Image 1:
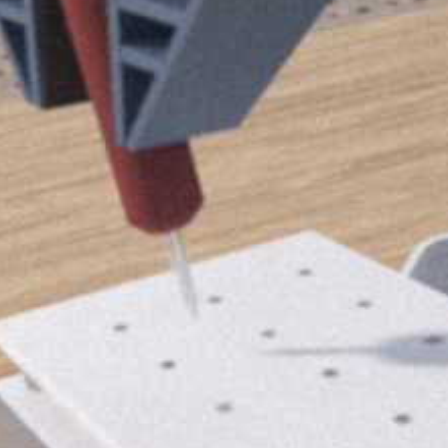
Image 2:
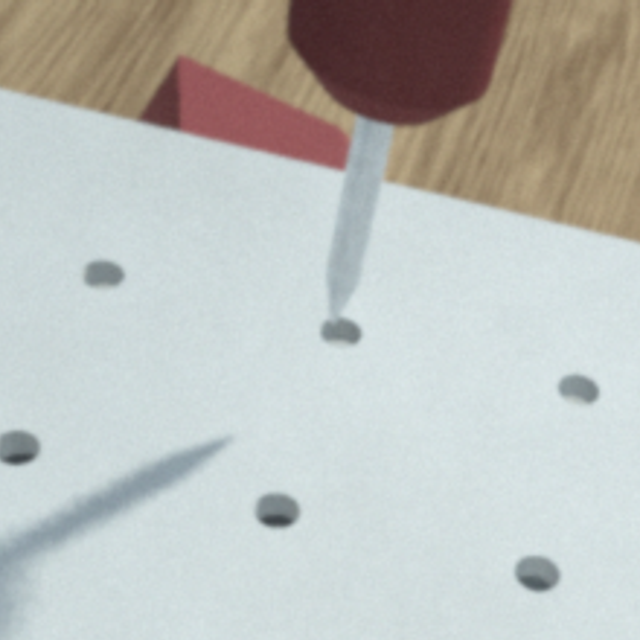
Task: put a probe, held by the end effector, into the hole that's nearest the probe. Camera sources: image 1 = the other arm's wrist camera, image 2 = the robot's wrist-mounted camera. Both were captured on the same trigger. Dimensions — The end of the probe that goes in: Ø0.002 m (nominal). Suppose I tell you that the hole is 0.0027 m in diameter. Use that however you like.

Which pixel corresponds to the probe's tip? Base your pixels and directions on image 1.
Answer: [196, 320]

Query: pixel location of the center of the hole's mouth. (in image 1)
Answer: [169, 364]

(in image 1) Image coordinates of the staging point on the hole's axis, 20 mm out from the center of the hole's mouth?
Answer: [154, 222]

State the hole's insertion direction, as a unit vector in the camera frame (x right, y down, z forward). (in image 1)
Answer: [0.14, 0.88, 0.45]

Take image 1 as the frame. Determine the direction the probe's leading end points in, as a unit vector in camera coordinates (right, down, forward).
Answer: [0.29, 0.87, 0.39]

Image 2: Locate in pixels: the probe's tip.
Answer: [333, 322]

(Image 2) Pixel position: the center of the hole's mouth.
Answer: [340, 332]

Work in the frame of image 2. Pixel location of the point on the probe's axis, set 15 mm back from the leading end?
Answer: [387, 66]

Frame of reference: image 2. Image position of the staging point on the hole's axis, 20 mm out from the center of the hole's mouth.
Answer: [362, 19]

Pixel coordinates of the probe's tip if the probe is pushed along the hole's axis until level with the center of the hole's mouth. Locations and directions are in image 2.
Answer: [329, 385]

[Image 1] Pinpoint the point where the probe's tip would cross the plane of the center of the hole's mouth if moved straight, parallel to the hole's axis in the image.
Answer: [199, 353]

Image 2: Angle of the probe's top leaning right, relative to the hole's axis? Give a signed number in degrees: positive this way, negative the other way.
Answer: +7

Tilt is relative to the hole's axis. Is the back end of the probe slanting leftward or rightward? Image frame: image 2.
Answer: It slants rightward.

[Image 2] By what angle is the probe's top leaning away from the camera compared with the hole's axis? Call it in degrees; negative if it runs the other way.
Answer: +6

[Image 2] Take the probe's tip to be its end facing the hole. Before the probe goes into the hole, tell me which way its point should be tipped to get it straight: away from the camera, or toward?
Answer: Away

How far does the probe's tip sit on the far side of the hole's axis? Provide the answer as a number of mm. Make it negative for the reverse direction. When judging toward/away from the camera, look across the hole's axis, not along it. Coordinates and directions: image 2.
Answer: -4.7

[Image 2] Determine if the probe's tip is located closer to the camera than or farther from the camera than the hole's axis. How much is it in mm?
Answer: closer, 4.7 mm

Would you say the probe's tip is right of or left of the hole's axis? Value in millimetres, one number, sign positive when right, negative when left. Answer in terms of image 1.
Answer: +4.1

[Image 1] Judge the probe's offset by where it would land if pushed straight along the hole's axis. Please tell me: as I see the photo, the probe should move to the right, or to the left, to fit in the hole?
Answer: To the left
